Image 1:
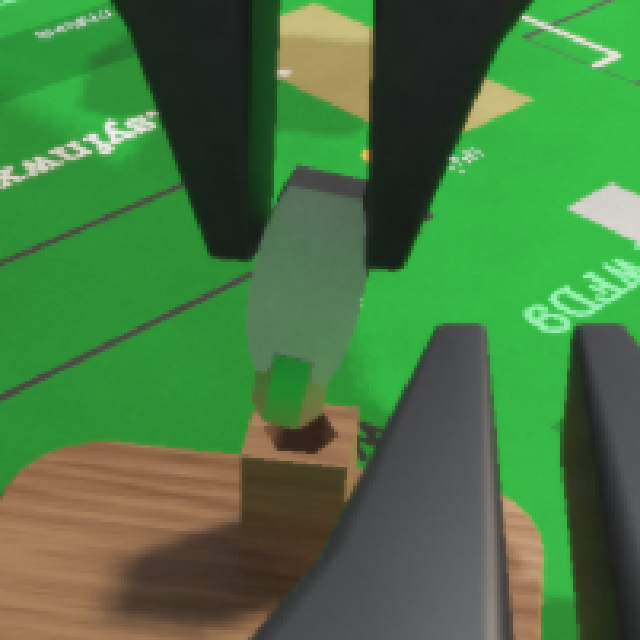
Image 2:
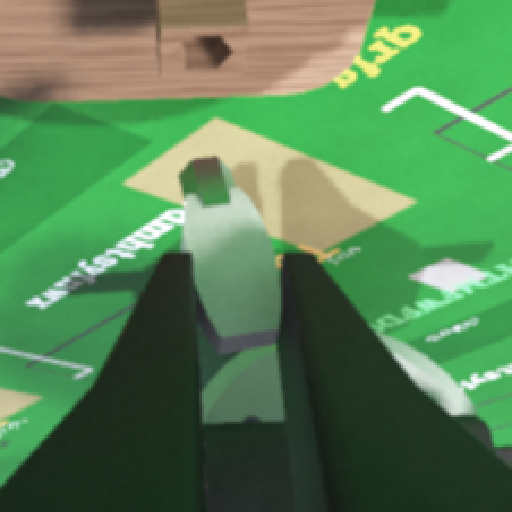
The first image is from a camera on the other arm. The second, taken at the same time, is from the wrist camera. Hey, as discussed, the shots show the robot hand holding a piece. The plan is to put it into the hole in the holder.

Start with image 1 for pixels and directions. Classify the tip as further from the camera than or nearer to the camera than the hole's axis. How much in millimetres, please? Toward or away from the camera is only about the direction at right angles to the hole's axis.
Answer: Nearer, 12 mm

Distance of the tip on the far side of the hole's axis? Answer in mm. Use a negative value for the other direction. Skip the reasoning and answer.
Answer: -12

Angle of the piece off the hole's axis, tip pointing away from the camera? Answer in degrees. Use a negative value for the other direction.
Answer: -3.0

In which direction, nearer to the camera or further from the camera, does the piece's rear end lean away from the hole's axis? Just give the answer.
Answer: Further

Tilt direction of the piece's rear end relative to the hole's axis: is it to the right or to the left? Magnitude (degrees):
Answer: Right, 8.0°

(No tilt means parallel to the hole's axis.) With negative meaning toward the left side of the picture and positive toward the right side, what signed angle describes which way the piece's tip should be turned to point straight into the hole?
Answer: +8.0°

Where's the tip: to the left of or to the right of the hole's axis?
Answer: Left

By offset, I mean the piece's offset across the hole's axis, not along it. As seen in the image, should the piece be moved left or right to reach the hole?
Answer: Right
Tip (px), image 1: (285, 409)
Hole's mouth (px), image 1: (300, 431)
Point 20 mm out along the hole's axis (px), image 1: (305, 288)
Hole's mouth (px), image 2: (202, 52)
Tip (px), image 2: (203, 169)
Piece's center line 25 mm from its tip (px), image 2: (243, 322)
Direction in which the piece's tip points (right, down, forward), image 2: [-0.17, -0.77, 0.62]
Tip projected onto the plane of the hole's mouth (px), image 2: (197, 101)
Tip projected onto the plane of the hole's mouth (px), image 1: (282, 499)

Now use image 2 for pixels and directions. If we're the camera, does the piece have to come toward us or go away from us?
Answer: toward us
